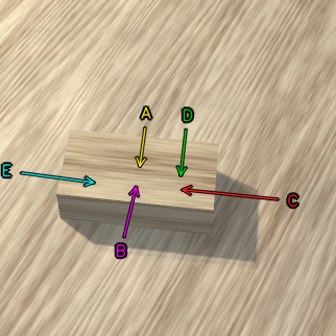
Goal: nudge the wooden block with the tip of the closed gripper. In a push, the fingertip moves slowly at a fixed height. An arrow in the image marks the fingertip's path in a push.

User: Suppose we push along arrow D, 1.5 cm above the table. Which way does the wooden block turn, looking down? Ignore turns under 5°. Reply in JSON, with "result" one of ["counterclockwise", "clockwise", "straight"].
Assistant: {"result": "clockwise"}
